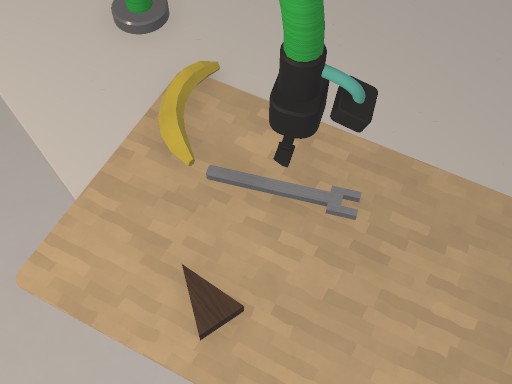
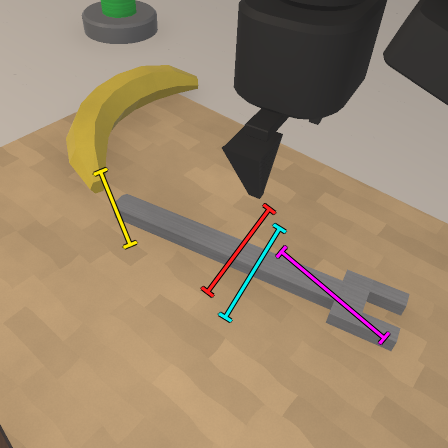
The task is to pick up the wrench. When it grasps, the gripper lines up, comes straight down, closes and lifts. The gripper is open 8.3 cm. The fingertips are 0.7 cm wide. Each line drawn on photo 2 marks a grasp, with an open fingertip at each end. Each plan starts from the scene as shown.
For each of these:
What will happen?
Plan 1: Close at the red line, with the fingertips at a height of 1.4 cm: The fingers miss it, and close on air.
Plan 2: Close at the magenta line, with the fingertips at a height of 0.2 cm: A finger hits the wrench on the way in.
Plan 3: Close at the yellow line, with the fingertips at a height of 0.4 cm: A finger hits the banana on the way in.
